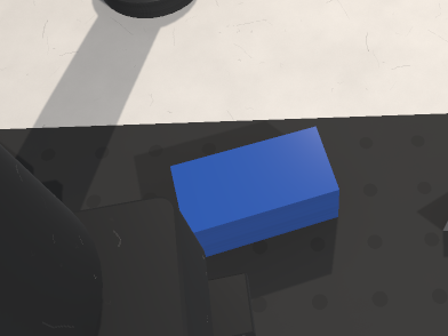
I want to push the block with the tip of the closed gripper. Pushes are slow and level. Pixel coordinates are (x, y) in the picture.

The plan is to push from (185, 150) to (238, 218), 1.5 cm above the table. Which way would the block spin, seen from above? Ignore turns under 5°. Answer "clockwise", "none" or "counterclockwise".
counterclockwise
